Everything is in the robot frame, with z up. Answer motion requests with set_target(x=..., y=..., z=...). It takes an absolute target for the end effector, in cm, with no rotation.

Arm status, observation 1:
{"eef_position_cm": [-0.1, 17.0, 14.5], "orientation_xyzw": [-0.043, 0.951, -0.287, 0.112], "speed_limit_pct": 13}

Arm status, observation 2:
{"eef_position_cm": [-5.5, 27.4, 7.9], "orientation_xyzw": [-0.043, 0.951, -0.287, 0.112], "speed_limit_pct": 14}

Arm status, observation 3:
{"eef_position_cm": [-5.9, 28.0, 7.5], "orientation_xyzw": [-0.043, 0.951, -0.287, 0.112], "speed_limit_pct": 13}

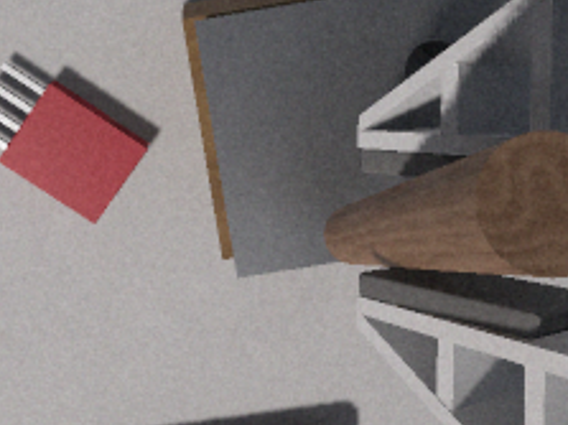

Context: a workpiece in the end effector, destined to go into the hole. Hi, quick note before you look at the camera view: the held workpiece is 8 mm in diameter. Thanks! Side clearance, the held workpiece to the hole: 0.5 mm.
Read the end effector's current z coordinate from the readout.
7.5

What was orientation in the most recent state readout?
[-0.043, 0.951, -0.287, 0.112]

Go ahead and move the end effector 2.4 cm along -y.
set_target(x=-5.9, y=25.6, z=7.5)

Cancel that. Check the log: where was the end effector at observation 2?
[-5.5, 27.4, 7.9]
